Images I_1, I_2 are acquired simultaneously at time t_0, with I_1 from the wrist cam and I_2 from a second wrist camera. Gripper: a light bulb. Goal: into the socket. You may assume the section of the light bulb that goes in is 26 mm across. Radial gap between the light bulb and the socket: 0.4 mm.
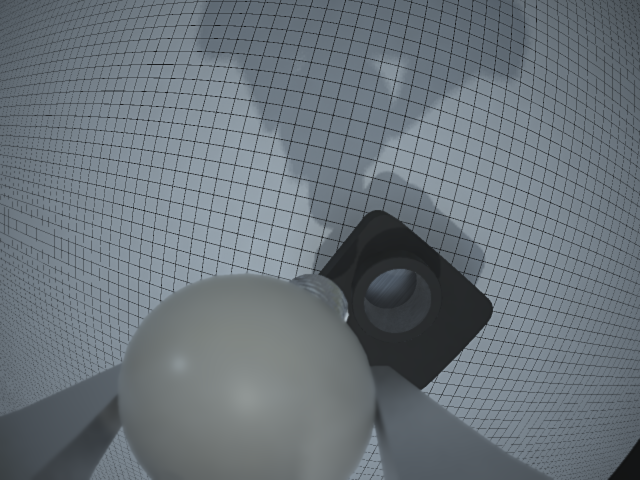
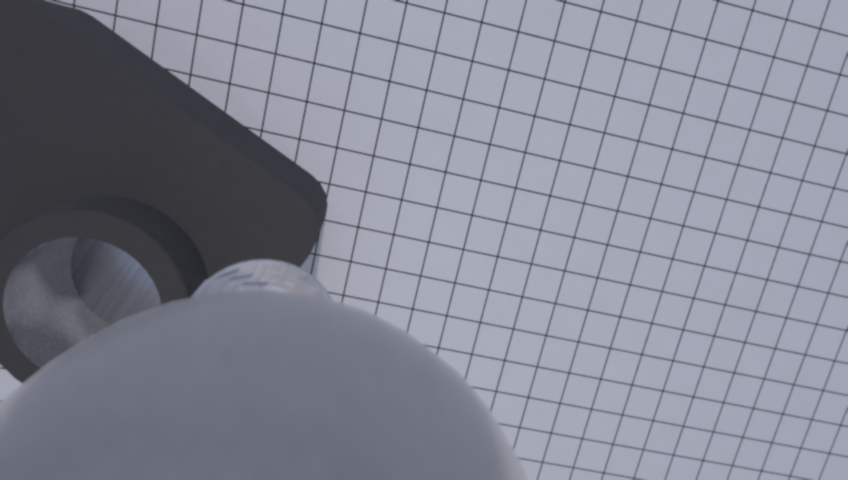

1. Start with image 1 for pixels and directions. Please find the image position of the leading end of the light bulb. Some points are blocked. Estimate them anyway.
(313, 307)
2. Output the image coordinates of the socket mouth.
(398, 302)
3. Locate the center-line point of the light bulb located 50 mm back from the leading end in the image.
(259, 382)
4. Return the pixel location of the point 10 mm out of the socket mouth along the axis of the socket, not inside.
(402, 312)
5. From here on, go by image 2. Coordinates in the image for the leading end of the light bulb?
(262, 330)
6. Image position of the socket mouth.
(83, 311)
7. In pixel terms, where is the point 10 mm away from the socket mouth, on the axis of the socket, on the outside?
(56, 332)
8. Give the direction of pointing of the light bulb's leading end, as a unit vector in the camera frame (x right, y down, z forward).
[-0.21, -0.26, 0.94]
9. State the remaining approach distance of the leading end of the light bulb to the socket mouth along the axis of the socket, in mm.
8.7 mm
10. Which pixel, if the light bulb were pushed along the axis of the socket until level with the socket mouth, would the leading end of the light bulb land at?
(270, 312)
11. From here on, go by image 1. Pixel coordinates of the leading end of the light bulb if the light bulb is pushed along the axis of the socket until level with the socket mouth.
(315, 298)
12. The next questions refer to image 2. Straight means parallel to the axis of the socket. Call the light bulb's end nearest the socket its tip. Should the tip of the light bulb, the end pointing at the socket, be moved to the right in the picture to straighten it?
Yes
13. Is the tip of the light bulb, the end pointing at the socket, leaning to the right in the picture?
No
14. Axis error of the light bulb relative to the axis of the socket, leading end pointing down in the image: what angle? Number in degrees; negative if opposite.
-2
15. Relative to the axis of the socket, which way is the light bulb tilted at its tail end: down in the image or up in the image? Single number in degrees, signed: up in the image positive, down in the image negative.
-2
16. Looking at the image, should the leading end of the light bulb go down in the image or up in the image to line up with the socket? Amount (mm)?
Up, 1.0 mm
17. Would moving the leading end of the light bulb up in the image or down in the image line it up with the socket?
Up
